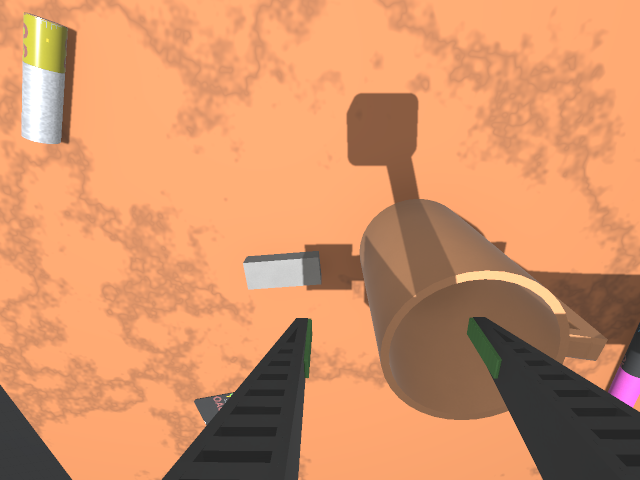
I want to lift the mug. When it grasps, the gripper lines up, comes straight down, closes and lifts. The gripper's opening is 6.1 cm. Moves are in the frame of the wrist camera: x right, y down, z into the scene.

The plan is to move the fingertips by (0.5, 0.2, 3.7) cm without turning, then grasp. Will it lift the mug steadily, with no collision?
Yes.
